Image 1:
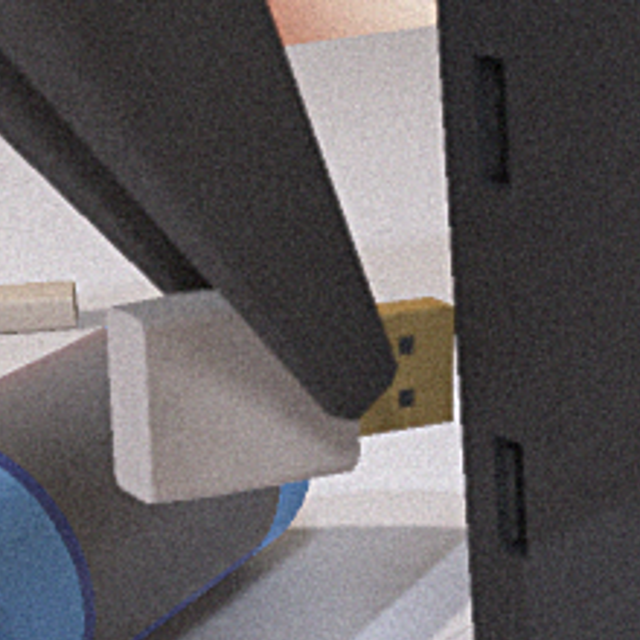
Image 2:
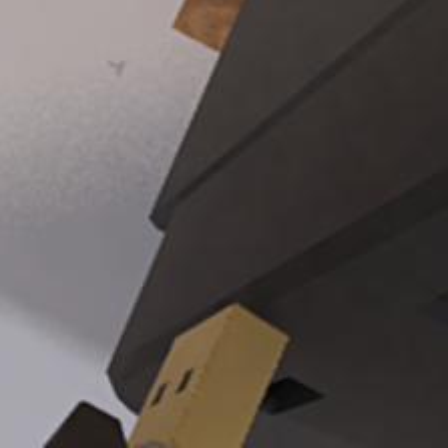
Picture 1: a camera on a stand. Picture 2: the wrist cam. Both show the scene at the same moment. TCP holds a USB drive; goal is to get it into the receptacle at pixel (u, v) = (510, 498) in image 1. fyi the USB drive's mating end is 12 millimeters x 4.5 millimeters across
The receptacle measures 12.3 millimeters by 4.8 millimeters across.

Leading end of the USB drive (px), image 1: x=443, y=359
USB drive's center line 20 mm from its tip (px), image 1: x=265, y=385
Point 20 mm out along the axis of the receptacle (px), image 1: x=345, y=546
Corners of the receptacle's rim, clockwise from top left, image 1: x=492, y=433, x=522, y=444, x=528, y=561, x=498, y=549
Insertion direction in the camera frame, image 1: [0.76, -0.28, 0.59]
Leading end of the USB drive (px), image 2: x=230, y=335
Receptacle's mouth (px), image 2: x=271, y=393
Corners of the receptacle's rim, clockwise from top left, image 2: x=220, y=389, x=272, y=367, x=327, y=396, x=271, y=416
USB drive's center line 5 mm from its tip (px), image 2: x=203, y=395
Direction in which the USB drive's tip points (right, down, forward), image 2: [0.47, -0.74, 0.48]
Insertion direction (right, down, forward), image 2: [0.43, -0.80, 0.43]
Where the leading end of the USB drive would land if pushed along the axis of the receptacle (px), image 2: x=238, y=317
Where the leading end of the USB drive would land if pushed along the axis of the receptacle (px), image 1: x=455, y=356
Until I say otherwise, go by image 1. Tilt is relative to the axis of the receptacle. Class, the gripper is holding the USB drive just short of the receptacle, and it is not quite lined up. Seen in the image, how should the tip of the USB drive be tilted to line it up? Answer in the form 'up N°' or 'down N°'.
up 5°
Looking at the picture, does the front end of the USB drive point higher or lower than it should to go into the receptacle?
lower
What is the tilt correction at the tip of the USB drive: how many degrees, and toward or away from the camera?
2° away from the camera
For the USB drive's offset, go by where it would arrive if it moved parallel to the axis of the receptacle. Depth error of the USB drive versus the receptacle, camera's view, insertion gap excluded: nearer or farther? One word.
farther
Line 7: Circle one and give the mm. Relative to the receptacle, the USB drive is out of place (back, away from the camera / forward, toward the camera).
Back, away from the camera, 2.9 mm
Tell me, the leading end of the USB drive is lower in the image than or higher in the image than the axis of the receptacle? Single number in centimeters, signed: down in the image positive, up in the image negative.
-1.50
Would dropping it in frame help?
Yes
